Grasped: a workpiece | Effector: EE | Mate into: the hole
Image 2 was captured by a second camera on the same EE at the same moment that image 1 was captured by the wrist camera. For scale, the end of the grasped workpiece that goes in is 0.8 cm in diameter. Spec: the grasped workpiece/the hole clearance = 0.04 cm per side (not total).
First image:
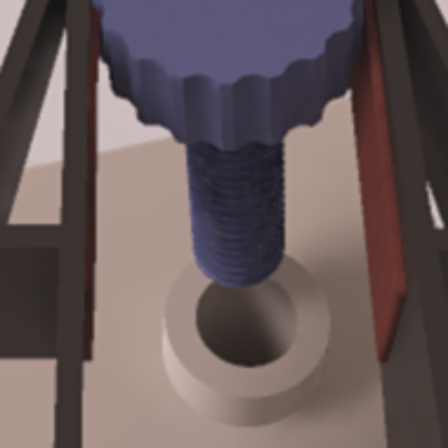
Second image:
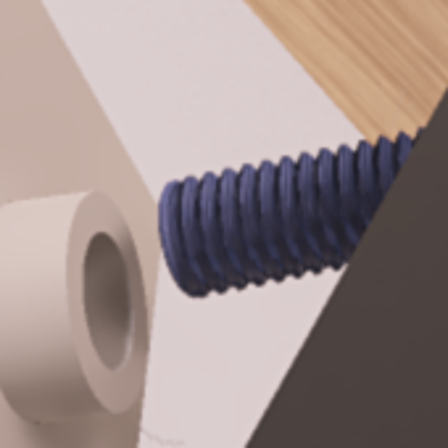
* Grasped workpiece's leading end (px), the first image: (239, 247)
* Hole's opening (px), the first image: (247, 318)
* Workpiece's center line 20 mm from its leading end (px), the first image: (233, 110)
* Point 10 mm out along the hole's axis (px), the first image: (255, 256)
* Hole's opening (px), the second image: (109, 301)
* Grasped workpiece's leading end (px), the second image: (181, 240)
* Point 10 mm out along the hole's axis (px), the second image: (264, 281)
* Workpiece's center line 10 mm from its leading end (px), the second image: (330, 209)
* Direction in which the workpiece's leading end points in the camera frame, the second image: [-0.97, 0.20, 0.13]
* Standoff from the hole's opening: 4 mm
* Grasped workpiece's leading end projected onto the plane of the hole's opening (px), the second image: (118, 248)
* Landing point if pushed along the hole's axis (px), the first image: (236, 272)
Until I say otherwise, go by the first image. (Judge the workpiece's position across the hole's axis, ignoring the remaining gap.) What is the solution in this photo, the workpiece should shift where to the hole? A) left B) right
B
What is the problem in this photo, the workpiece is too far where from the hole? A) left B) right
A
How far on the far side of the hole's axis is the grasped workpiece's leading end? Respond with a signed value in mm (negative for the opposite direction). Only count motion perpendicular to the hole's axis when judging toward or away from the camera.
4
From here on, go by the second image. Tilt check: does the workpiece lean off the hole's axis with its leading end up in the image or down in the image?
Down
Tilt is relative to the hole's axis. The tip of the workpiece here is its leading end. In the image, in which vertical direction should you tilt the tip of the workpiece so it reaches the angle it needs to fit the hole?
Up
